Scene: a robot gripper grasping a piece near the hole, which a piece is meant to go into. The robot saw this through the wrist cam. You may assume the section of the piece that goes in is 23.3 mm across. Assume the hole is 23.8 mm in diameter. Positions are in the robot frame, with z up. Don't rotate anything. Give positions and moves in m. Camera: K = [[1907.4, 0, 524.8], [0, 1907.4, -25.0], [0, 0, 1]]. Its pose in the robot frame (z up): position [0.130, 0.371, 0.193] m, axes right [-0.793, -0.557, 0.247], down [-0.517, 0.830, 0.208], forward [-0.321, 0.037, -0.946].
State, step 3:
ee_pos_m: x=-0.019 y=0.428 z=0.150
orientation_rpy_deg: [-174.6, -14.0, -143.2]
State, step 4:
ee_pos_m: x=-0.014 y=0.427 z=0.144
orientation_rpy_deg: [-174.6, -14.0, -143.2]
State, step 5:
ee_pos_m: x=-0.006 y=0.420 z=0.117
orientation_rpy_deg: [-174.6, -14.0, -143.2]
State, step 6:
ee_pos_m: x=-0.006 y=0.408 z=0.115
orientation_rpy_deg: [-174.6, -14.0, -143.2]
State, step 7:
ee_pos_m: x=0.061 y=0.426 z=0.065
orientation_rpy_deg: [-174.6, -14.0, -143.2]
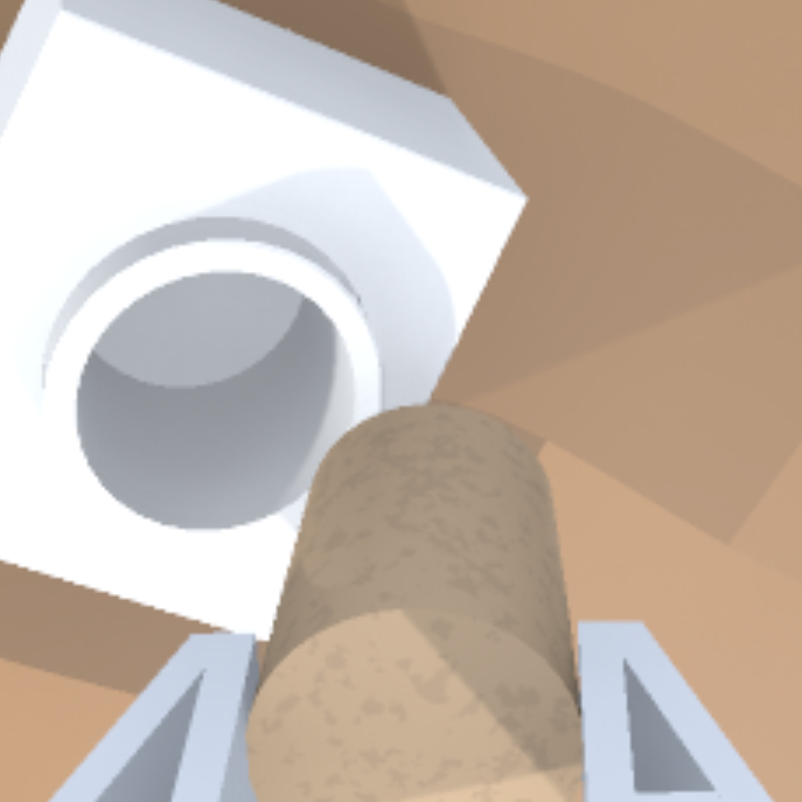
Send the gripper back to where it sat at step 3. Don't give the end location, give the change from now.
x=-0.080 y=0.002 z=0.085
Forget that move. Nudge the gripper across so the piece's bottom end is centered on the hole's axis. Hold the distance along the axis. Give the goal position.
x=0.082 y=0.427 z=0.065
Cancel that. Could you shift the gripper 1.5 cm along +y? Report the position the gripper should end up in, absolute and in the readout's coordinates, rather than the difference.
x=0.061 y=0.441 z=0.065
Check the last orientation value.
[-174.6, -14.0, -143.2]
